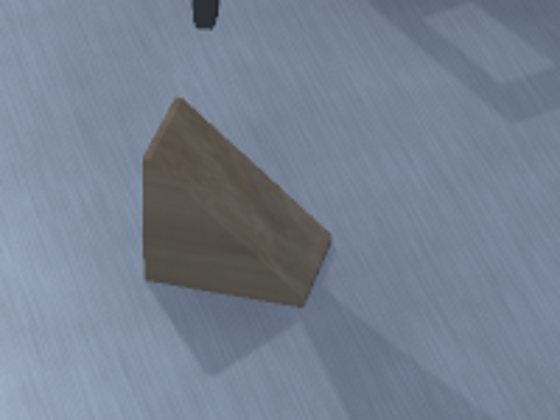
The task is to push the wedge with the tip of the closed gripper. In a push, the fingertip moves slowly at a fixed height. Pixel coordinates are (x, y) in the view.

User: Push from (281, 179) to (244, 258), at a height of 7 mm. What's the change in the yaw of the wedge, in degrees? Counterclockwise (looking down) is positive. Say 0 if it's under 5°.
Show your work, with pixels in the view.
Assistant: In the view, it goes mostly down.
The center of mass is at (216, 216). Projected to the push's height, it's at (216, 237).
The push's line passes right of the center of mass.
Pushing down, right of the center of mass, turns it clockwise.
Answer: -47
